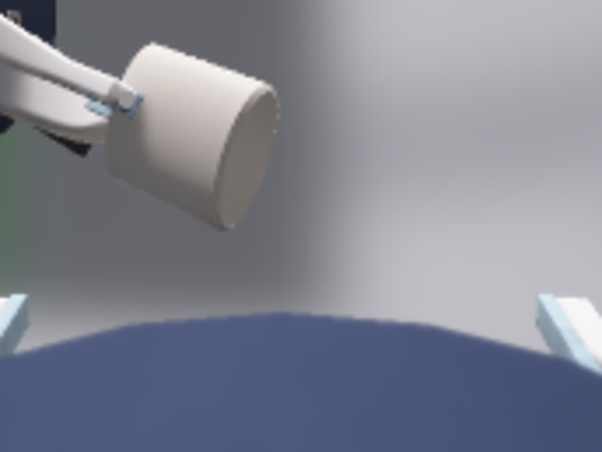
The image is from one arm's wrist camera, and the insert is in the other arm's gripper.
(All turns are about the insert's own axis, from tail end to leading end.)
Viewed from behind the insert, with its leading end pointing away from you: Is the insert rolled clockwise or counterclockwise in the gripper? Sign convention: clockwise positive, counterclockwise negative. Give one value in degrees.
16
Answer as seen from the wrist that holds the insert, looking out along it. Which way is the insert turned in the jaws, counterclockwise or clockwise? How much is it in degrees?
Clockwise, 16°
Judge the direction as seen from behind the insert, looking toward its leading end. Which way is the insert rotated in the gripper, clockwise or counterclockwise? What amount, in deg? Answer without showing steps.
Clockwise, 16°
